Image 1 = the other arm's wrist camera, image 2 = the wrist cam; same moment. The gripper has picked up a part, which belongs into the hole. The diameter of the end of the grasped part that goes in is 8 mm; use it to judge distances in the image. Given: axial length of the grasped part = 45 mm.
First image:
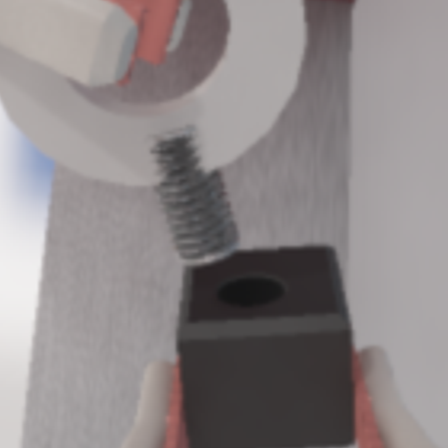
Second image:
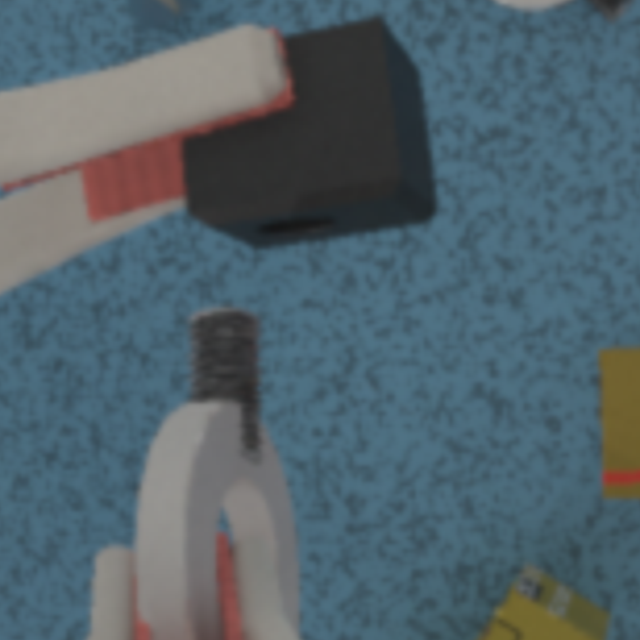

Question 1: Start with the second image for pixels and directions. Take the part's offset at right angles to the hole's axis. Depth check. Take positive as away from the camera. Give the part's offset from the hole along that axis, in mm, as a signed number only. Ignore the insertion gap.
-1.8

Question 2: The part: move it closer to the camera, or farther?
Farther

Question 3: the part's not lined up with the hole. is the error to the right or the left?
to the left

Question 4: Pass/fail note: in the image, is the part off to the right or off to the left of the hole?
Off to the left

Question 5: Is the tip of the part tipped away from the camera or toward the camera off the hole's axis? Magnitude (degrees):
11 deg away

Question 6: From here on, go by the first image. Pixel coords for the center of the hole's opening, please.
(251, 289)

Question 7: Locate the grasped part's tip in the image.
(209, 249)

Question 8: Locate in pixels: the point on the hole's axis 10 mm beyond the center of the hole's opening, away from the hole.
(245, 217)

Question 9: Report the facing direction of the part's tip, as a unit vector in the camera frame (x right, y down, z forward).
[0.26, 0.93, 0.28]

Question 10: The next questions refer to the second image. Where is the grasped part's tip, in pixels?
(224, 318)

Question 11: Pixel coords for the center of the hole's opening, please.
(297, 226)

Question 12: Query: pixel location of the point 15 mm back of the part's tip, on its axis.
(226, 454)

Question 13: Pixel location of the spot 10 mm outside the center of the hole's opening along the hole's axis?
(306, 316)

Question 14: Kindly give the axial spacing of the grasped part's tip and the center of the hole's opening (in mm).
9.5

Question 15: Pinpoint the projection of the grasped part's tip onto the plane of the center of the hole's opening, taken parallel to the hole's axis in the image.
(216, 231)

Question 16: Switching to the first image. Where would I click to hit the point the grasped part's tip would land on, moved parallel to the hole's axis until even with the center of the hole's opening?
(215, 321)
